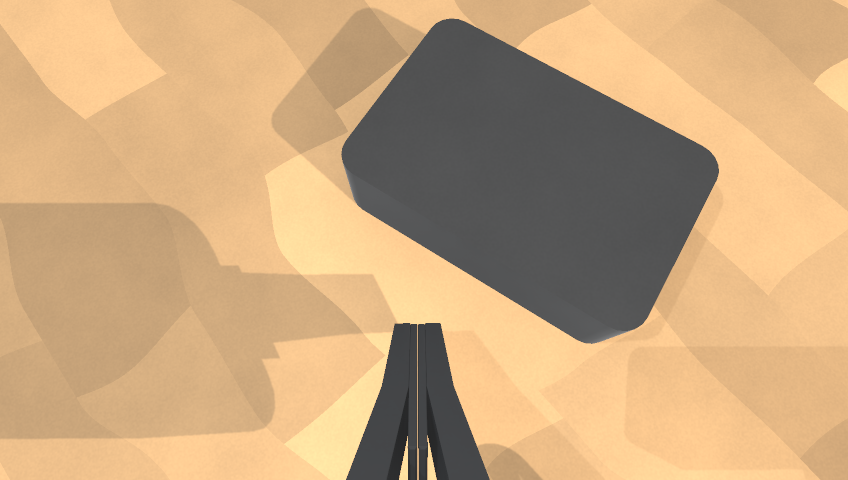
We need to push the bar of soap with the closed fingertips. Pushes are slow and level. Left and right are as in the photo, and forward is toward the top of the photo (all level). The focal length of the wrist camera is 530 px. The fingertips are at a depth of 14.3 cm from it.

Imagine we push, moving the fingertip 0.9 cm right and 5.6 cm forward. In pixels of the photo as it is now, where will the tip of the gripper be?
(448, 154)

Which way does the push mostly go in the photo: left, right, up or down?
up

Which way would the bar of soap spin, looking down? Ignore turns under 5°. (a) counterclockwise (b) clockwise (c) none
b
